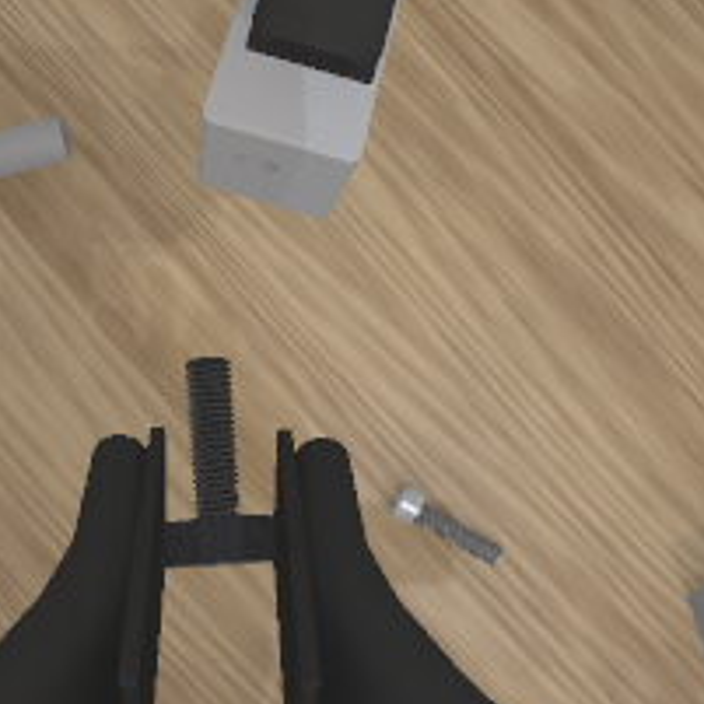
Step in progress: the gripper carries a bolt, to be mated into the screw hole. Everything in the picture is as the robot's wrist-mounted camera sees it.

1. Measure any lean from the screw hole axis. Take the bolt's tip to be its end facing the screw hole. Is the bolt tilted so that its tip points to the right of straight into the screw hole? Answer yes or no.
no

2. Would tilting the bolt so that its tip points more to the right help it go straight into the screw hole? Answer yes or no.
yes

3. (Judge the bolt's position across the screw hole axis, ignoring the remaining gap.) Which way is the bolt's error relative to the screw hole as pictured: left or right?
Right

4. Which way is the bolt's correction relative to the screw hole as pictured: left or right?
Left

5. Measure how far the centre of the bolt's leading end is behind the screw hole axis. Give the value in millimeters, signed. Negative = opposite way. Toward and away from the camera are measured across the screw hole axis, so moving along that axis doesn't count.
-8.3

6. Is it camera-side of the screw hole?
Yes.

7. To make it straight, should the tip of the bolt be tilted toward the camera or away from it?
The tip should be tilted 6° toward the camera.

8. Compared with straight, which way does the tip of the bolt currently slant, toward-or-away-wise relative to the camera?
Away from the camera

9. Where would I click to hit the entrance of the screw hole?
(256, 163)

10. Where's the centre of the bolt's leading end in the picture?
(207, 362)

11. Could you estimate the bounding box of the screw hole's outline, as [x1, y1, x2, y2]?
[235, 153, 278, 172]

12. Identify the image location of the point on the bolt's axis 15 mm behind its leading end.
(217, 502)

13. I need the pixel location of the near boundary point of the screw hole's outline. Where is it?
(258, 155)

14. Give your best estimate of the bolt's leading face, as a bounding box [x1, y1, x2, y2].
[185, 356, 230, 367]

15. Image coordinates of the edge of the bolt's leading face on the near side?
(208, 356)

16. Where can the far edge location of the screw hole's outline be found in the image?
(254, 170)

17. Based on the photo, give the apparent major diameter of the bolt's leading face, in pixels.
45

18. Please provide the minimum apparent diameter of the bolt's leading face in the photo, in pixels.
10

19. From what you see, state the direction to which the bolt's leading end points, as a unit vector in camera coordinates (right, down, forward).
[-0.08, -0.93, 0.36]

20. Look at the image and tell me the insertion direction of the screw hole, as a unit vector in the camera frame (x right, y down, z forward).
[0.26, -0.92, 0.29]

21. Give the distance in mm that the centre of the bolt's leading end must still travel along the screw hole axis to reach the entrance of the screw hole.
26.1 mm

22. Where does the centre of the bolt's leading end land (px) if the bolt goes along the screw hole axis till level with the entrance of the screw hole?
(271, 141)

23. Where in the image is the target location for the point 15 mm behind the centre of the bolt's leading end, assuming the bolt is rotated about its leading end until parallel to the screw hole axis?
(169, 497)

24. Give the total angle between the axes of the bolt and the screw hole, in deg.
20
